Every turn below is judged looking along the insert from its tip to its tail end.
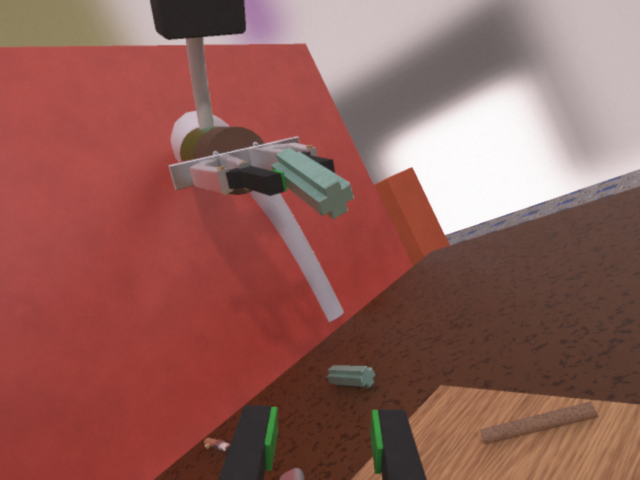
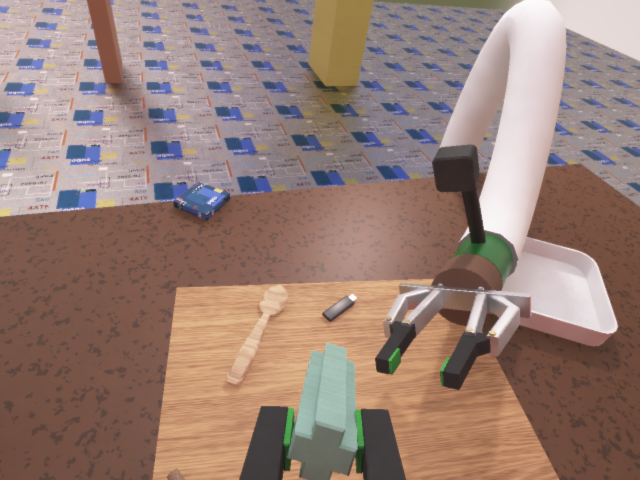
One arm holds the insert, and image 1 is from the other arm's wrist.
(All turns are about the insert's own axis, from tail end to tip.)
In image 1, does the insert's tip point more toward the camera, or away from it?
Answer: Toward
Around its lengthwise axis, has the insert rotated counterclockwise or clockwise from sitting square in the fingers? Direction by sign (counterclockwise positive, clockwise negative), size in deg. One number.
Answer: 14
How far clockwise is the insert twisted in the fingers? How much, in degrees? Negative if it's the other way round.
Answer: -14
